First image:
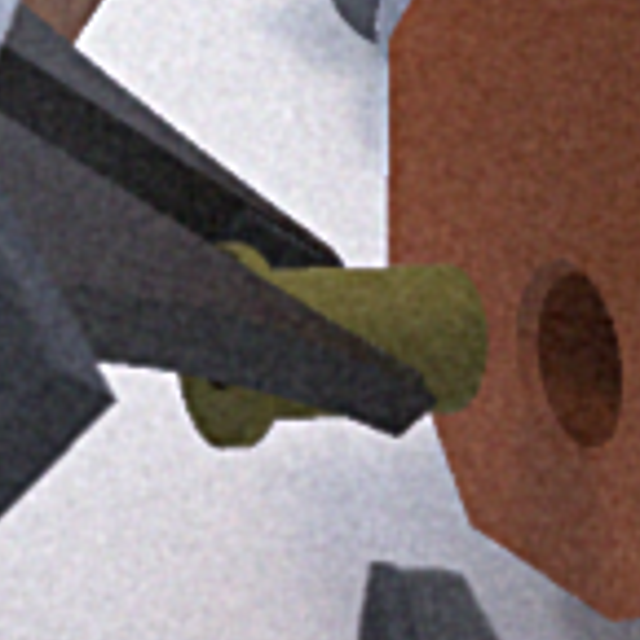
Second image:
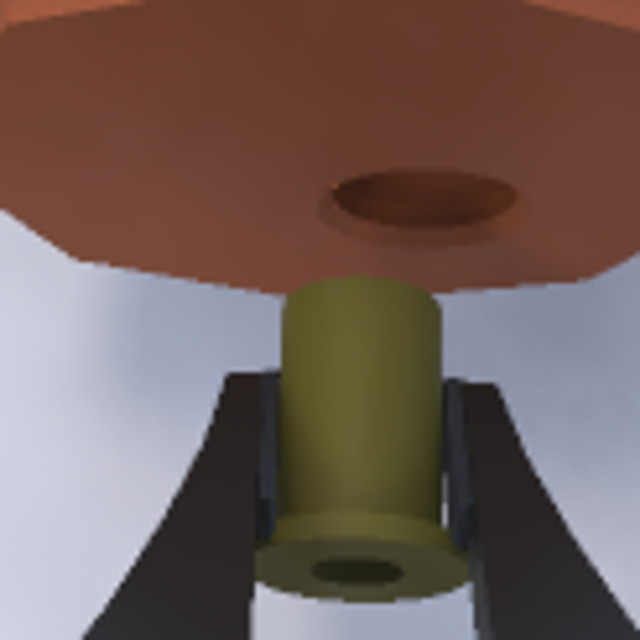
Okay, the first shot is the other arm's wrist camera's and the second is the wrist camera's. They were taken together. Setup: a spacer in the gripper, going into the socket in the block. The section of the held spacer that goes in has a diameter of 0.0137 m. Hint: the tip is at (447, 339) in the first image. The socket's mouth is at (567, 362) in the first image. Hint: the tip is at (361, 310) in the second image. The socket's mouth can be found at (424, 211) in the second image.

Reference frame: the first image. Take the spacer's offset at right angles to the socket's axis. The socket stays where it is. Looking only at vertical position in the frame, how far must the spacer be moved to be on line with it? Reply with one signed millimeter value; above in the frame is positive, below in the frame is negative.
-3.5 mm
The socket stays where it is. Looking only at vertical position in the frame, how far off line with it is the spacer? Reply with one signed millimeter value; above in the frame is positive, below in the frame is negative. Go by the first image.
+3.5 mm
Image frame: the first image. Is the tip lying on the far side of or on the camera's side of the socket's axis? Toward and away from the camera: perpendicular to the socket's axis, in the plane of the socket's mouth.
Far side
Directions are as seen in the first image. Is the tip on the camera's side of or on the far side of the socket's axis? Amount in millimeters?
Far side, 3.9 mm
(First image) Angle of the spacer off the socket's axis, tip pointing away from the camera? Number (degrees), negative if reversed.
4
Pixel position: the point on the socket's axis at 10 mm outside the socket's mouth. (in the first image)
(465, 376)
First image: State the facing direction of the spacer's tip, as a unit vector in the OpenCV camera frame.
[0.96, -0.04, 0.28]
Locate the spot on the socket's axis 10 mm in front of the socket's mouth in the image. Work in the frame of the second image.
(423, 321)
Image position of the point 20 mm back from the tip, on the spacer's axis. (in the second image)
(357, 537)
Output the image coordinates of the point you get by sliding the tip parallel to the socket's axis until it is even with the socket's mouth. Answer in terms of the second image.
(364, 208)
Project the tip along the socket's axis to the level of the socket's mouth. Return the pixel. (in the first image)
(540, 326)
